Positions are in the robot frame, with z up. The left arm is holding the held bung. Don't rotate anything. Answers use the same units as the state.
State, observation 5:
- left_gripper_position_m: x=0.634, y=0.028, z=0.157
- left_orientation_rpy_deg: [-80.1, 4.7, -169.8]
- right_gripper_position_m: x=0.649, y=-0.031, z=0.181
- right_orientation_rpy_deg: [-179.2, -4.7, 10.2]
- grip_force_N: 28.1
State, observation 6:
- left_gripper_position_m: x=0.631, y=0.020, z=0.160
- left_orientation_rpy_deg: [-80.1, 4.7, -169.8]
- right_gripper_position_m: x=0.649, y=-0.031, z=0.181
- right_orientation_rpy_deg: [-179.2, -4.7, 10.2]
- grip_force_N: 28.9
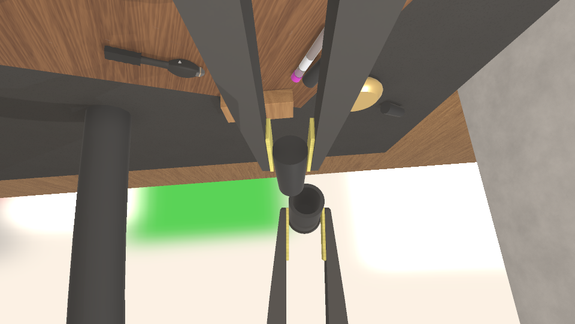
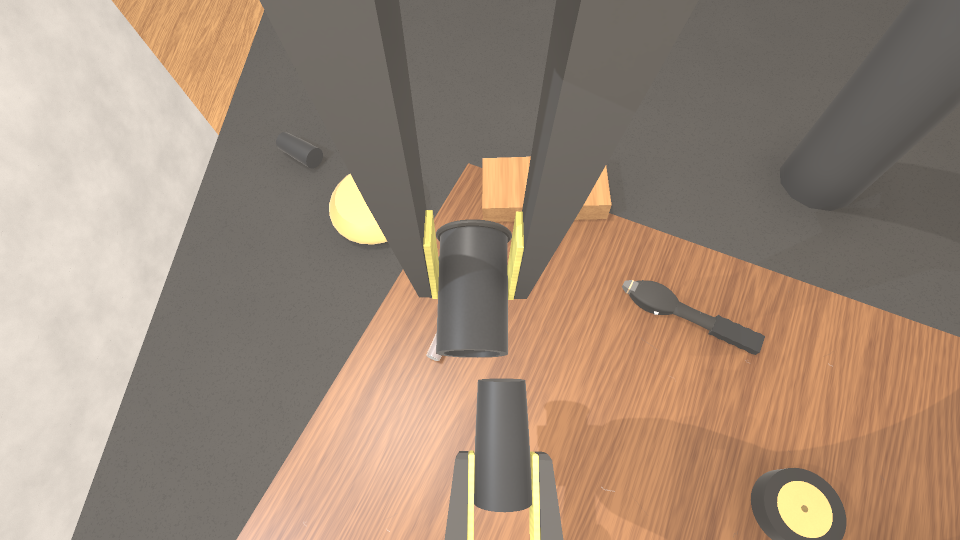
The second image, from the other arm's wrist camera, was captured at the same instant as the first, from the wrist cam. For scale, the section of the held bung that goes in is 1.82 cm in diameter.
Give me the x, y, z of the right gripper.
x=0.649, y=-0.031, z=0.181

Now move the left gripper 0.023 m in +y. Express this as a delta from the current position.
x=0.000, y=0.023, z=0.000
